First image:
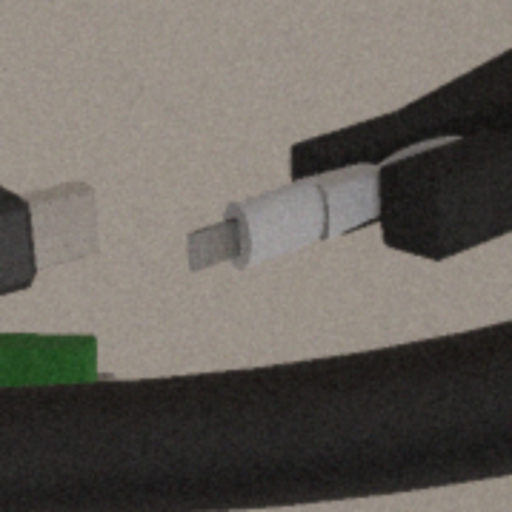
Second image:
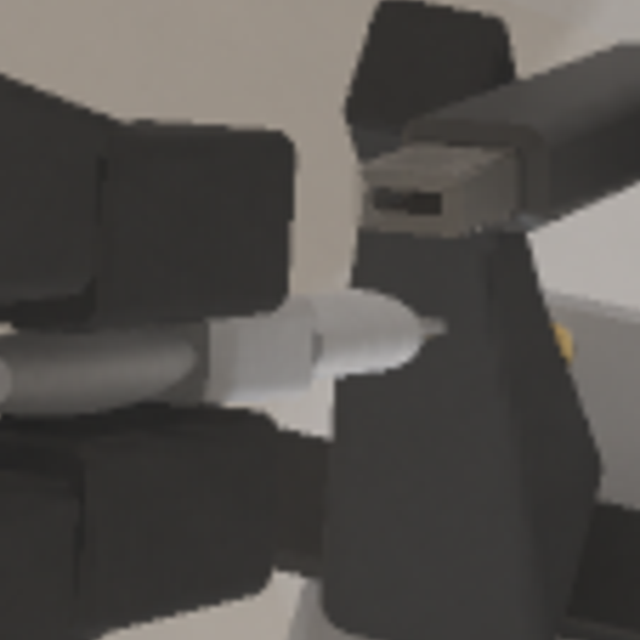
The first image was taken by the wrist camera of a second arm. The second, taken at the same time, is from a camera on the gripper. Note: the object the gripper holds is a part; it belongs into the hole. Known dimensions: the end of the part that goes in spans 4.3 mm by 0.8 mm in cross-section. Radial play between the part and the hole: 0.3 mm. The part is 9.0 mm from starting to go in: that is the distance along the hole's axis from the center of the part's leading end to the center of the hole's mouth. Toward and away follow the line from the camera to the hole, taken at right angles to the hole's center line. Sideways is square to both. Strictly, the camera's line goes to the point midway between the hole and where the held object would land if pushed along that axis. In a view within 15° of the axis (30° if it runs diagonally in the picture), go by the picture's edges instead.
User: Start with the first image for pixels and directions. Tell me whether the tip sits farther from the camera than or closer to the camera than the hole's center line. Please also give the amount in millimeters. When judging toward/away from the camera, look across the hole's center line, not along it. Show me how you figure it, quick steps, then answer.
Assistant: The first image: tip at (190, 253), hole at (88, 216)
The second image: tip at (413, 323), hole at (406, 201)
Let g be the gap along the axis, d the offset away from the first image's camera, and s the offset downward in the first image
s ≈ 6.6 mm
In the first image it looks 9.3 mm out along the axis: 0.9 g - 0.43 d + 0.01 s = 9.3
In the second image it looks 6.6 mm across the axis (down is positive): -0.69 d + 0.72 s = 6.6
Solving: g = 9.0 mm, d = -2.7 mm
So: Closer, 2.7 mm

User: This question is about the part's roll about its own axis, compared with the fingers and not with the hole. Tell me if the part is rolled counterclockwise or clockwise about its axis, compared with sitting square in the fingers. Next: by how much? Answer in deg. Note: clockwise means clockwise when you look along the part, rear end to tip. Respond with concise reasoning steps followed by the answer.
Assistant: Across its tip, its midline runs from (188, 233) to (191, 272)
Square in the fingers, that would run from (188, 233) to (191, 272)
So it's rolled about 0°
So: 0 deg

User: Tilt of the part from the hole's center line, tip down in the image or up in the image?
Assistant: Down

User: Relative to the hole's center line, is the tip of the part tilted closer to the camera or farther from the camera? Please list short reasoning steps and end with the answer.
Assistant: Tip at (190, 253)
20 mm back along its center line: (323, 205)
If it were straight, that would be at (343, 208)
The difference has a component of 16.0 px farther from the camera
At about 4.95 px/mm, that's 16.0 / 4.95 = 3.2 mm
Its rear end leans asin(3.2 / 20) = 9° that way, so its tip points closer to the camera
So: Closer
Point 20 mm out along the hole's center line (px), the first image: (246, 173)
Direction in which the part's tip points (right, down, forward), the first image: [-0.79, 0.20, -0.58]
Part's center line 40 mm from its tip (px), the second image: (37, 371)
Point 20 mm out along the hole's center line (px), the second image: (236, 271)
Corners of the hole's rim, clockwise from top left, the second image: (370, 186), (442, 193), (443, 216), (371, 210)
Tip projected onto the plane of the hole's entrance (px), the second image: (484, 290)
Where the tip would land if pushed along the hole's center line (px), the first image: (116, 274)

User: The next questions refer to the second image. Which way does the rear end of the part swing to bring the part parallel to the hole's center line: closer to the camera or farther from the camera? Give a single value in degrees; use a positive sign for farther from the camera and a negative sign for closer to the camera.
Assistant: 5

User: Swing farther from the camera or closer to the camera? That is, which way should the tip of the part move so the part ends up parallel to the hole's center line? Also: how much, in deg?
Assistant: Closer, 5 deg
